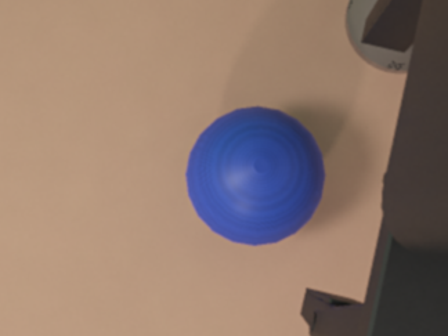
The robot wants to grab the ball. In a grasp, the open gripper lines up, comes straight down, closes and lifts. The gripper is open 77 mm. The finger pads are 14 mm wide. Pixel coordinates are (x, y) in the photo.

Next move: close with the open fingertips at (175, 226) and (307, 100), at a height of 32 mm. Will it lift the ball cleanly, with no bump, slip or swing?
Yes
